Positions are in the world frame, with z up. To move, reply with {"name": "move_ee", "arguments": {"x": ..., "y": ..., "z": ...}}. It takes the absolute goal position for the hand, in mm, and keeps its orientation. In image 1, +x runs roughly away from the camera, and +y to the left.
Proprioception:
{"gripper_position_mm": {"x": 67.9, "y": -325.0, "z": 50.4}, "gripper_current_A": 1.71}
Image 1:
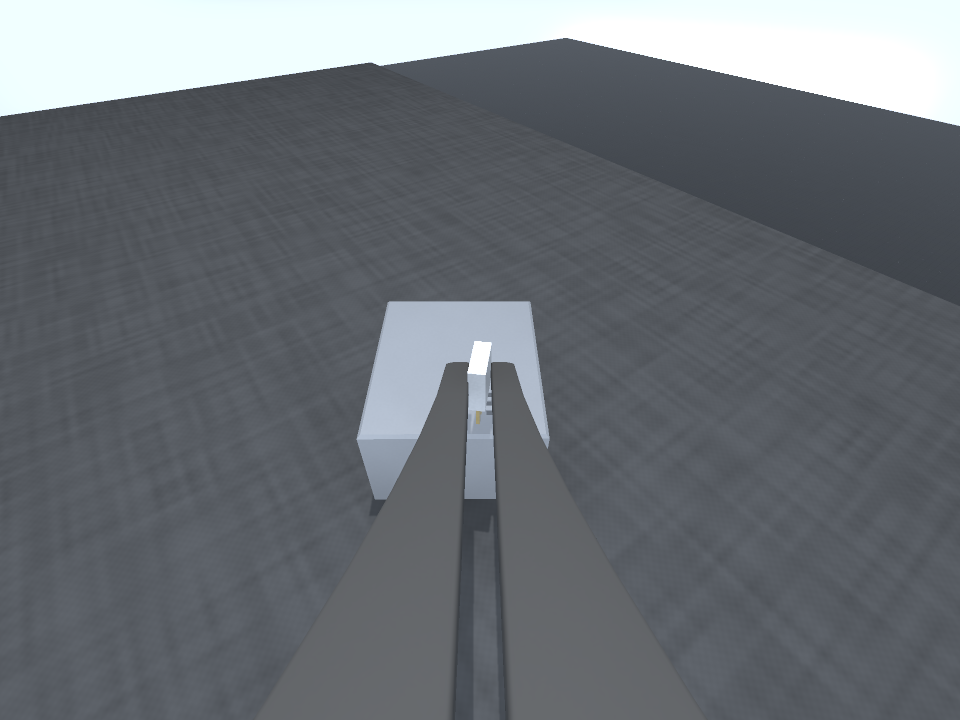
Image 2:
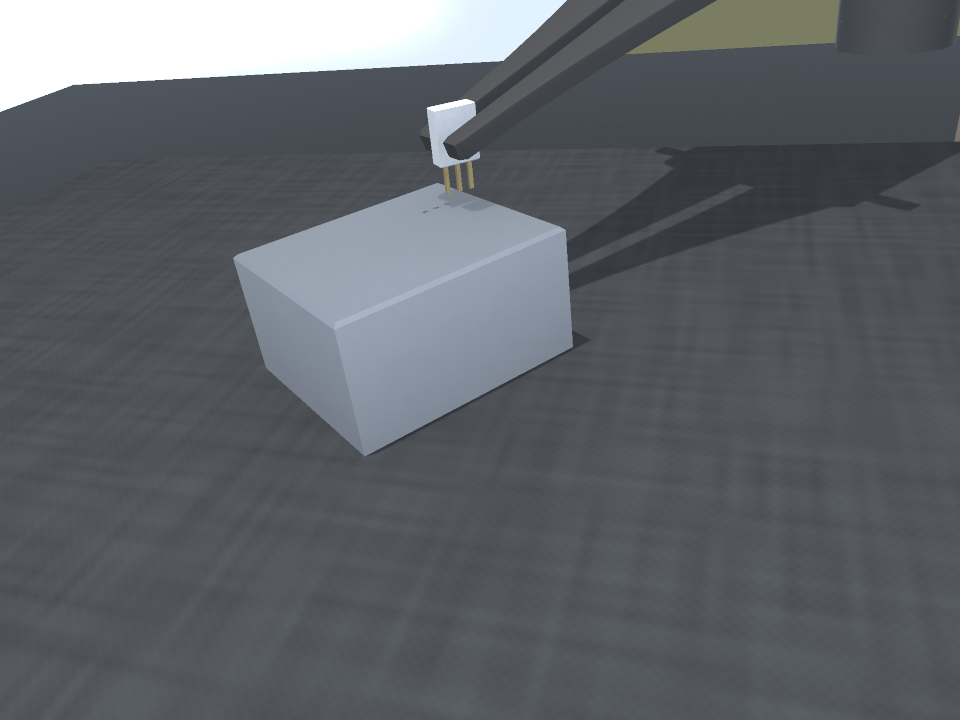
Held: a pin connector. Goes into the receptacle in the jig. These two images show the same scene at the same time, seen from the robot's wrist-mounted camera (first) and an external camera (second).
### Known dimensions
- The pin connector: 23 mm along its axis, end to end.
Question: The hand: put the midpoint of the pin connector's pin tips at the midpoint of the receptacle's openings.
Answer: {"name": "move_ee", "arguments": {"x": 74.3, "y": -327.9, "z": 47.2}}
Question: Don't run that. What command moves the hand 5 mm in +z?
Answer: {"name": "move_ee", "arguments": {"x": 67.9, "y": -325.0, "z": 55.4}}
